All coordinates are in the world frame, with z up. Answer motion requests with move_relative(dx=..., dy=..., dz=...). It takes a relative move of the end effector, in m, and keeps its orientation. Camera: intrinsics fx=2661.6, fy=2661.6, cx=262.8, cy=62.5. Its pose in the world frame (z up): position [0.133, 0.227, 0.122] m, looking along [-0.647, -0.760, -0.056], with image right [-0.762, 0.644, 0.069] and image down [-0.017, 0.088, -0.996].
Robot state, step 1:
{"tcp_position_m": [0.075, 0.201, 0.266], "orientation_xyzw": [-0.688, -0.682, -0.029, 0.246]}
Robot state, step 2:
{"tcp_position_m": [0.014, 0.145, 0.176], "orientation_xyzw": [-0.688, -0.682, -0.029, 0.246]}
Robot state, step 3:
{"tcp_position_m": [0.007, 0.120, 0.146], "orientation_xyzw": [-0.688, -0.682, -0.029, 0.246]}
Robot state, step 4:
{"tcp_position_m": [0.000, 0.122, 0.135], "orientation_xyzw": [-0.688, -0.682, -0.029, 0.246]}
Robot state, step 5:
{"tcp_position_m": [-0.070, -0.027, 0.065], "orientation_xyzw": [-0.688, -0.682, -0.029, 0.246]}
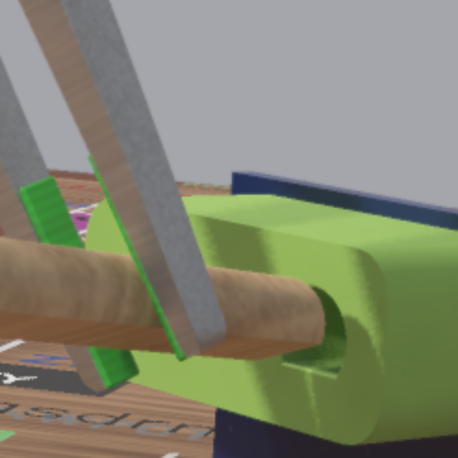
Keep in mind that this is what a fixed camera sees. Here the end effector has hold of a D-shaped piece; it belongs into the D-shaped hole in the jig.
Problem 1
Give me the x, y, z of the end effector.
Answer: [-0.070, -0.027, 0.065]
